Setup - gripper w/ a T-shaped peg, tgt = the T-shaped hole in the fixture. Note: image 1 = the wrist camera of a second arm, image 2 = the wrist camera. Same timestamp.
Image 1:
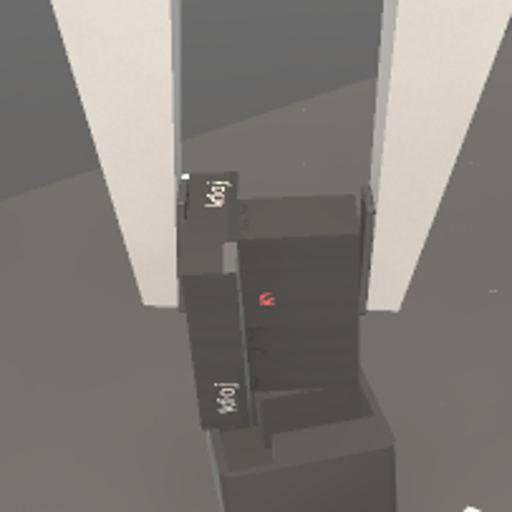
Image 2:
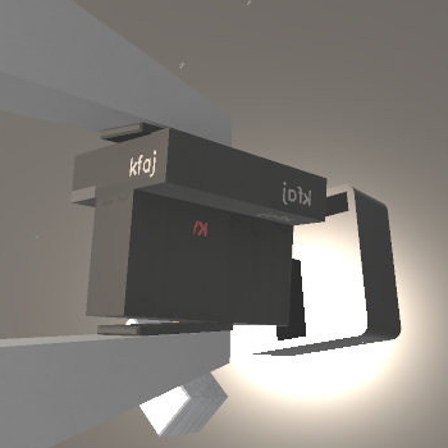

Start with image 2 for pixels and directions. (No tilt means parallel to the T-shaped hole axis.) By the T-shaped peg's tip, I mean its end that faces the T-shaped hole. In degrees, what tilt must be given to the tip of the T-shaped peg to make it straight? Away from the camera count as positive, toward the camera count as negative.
+11°
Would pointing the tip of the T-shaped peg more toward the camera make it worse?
Yes
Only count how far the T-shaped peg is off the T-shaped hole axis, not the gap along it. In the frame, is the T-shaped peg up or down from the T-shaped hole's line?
It's up from the line in the frame.
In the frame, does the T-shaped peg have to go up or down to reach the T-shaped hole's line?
It has to go down in the frame.
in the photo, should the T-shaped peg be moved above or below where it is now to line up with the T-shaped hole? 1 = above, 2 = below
2
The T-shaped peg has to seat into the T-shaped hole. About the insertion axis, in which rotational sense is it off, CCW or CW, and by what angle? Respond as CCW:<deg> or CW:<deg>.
CW:10
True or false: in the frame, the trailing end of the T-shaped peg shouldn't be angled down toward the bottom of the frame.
True
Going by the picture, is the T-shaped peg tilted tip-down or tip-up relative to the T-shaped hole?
tip-up
